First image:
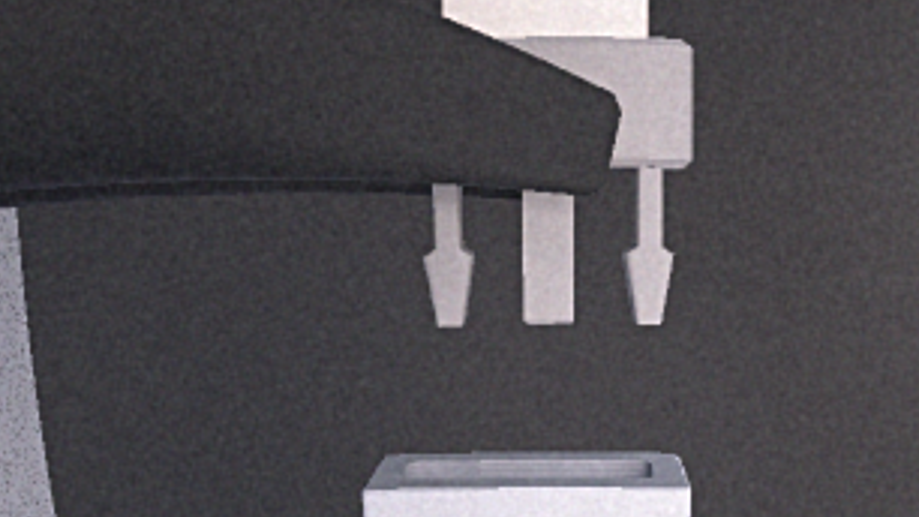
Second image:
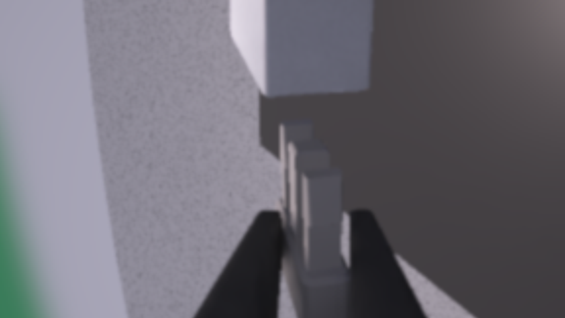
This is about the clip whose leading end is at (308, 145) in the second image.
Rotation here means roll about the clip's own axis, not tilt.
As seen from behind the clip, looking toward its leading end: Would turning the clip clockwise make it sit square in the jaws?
no

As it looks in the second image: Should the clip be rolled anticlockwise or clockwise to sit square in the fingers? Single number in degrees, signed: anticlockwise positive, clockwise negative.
-15

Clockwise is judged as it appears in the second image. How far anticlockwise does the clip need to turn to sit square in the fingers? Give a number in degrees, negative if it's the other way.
-15
